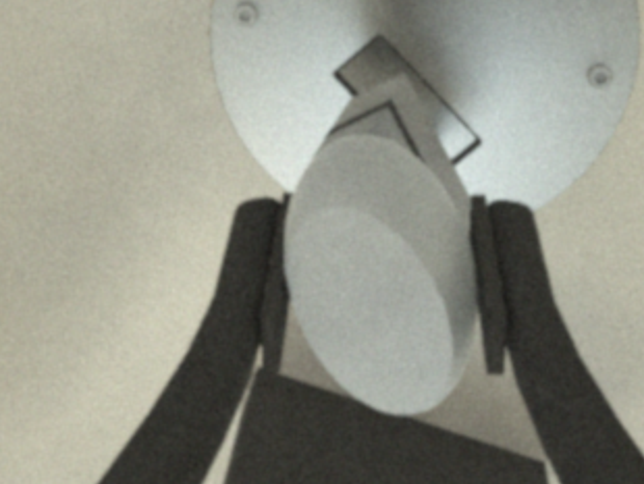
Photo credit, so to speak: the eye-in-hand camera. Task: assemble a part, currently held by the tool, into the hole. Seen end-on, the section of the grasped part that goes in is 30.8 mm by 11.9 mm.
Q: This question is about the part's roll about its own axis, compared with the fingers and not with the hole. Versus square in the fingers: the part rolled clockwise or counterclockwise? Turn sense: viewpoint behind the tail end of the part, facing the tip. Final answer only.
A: Counterclockwise
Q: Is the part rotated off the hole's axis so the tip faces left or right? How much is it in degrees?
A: 6° right
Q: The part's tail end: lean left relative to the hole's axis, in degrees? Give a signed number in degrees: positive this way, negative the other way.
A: 6
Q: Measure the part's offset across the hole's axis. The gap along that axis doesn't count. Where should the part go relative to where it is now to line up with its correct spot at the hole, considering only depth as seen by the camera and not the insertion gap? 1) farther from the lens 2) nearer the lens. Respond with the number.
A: 2
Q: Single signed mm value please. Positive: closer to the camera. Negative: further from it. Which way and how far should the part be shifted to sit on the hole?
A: 2
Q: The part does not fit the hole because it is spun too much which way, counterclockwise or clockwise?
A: clockwise
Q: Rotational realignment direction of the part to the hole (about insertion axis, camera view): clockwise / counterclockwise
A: counterclockwise
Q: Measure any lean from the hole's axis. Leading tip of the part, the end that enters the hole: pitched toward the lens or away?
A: Away
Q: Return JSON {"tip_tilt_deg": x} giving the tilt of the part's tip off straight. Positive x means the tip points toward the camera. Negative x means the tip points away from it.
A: {"tip_tilt_deg": -8}
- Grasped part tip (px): [415, 155]
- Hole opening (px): [407, 108]
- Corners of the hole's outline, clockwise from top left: [337, 74], [379, 38], [477, 142], [435, 176]
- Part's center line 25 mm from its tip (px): [398, 211]
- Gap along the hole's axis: 17 mm
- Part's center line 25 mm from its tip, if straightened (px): [416, 231]
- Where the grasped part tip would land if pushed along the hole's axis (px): [415, 115]
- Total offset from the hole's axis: 2 mm
